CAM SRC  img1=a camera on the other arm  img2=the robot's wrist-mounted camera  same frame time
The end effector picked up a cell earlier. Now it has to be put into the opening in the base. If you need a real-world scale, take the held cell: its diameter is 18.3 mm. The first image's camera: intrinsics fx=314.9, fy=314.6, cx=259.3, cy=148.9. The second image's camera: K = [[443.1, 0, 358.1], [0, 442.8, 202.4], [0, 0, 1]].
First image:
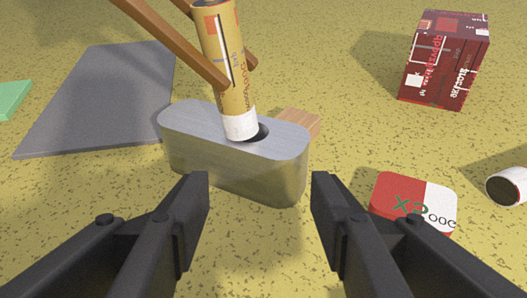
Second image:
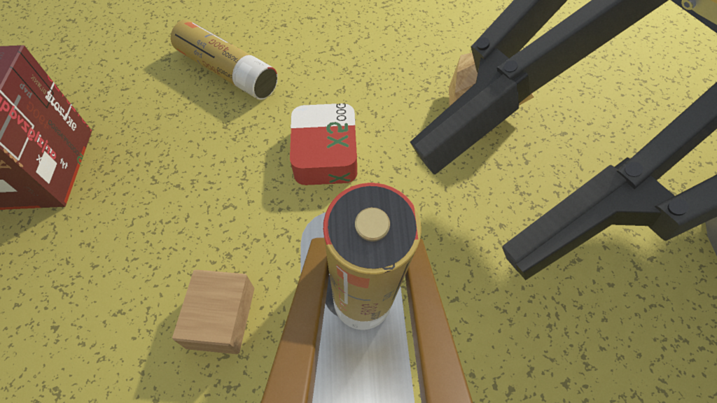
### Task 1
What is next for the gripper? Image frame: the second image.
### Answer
Tilt the cell's top 7.2 degrees away from the camera, pivoting on its bottom. Shift the cell 3.2 mm left and 3.8 mm away from the camera. Then guide it straight in.
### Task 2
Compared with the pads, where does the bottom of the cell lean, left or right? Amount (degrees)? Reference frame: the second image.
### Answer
Left, 2.1 degrees
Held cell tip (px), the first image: (241, 131)
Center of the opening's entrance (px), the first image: (251, 131)
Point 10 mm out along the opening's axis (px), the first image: (250, 116)
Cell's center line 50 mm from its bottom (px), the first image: (220, 37)
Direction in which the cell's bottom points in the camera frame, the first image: [0.16, 0.79, 0.60]
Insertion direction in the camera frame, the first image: [0.03, 0.77, 0.63]
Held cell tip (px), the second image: (362, 300)
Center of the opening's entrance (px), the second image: (352, 291)
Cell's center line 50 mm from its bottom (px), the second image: (368, 251)
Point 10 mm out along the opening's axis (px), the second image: (351, 279)
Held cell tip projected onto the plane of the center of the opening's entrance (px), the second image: (362, 301)
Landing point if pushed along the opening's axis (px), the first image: (242, 133)
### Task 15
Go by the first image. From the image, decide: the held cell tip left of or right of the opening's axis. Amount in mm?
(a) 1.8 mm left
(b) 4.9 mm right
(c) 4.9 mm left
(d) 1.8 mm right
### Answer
c
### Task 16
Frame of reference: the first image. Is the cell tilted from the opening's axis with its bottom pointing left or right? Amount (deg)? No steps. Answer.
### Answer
Right, 7.0 degrees
